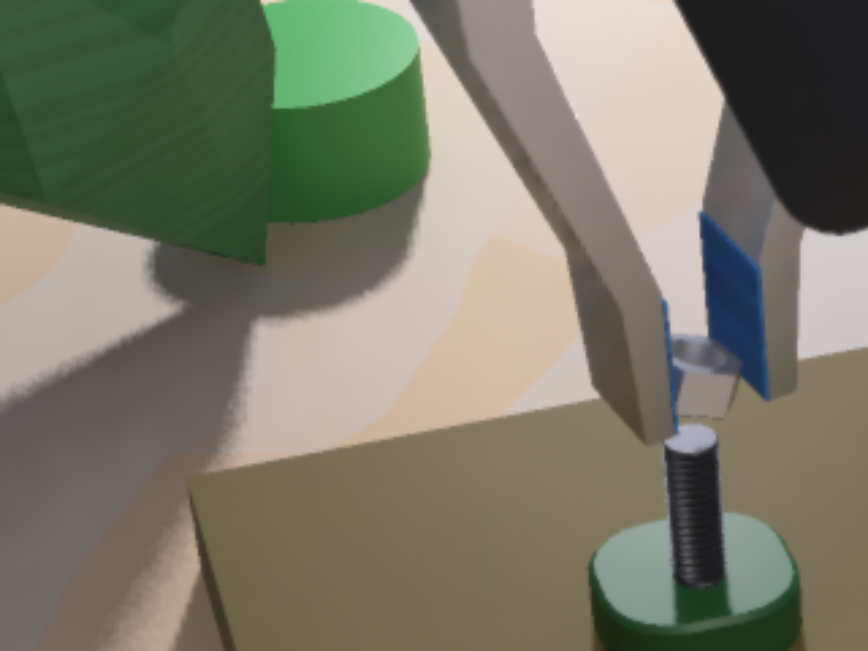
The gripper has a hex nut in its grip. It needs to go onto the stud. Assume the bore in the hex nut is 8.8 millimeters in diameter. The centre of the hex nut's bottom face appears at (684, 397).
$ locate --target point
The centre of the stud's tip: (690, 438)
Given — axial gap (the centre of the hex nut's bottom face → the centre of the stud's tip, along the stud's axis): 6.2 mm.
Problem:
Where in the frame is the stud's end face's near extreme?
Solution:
(691, 453)

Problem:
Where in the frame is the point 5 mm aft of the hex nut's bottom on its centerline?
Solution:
(693, 365)

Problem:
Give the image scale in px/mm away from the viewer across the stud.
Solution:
3.9

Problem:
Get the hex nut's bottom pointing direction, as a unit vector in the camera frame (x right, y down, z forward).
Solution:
[-0.24, 0.88, 0.40]

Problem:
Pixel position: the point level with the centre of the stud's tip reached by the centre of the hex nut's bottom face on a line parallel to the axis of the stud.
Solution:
(687, 435)

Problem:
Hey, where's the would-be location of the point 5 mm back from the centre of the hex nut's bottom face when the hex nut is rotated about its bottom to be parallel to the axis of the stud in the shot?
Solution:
(682, 367)

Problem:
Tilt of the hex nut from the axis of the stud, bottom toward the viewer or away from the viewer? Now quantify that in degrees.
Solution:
9° toward

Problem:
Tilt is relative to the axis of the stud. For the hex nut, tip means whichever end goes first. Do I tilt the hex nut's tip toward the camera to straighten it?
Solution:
No.
